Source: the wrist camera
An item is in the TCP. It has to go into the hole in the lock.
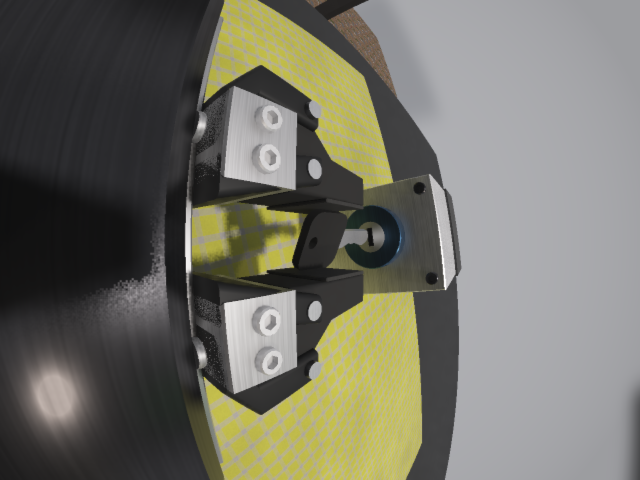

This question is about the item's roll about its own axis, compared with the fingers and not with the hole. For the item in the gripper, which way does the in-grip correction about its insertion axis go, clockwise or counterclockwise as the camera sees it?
counterclockwise

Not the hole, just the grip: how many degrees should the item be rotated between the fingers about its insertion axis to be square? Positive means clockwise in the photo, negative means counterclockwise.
-24°

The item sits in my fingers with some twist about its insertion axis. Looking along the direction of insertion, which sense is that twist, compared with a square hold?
Clockwise

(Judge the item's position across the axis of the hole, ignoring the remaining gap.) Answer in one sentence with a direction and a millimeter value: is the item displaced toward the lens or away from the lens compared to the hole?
It is displaced 1.4 mm away from the lens.

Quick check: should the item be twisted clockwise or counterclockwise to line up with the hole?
counterclockwise
